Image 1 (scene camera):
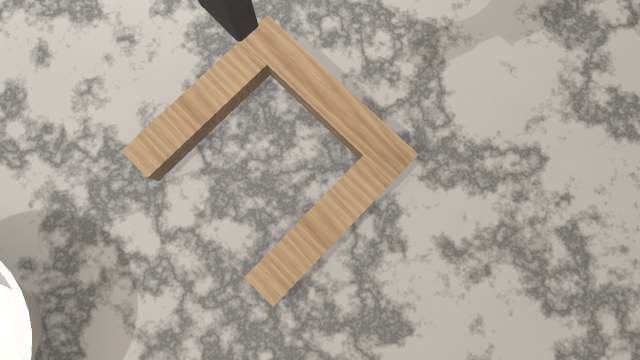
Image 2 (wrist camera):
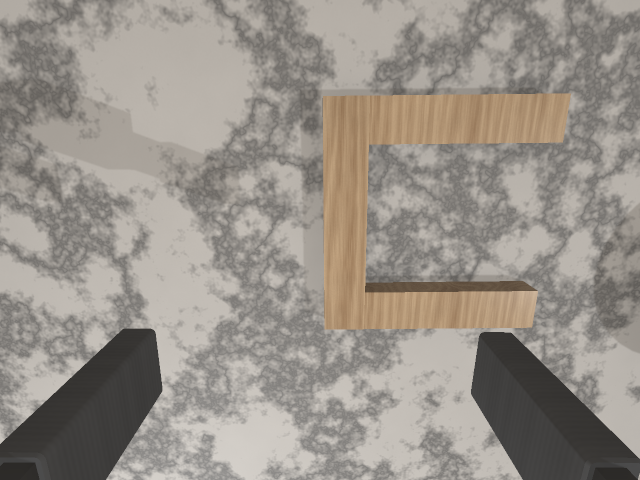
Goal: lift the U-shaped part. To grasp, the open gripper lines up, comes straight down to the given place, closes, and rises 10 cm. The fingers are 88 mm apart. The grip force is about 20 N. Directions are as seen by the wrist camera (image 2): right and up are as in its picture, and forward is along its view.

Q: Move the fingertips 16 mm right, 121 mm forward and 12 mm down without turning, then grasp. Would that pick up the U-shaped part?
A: No.

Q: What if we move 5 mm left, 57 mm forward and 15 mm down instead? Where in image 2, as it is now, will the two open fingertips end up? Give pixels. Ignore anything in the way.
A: (207, 350) and (406, 352)

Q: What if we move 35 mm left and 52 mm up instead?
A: (36, 176) and (350, 180)

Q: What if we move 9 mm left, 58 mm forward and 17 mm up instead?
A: (199, 277) and (396, 279)

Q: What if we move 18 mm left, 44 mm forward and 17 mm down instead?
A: (164, 365) and (381, 368)
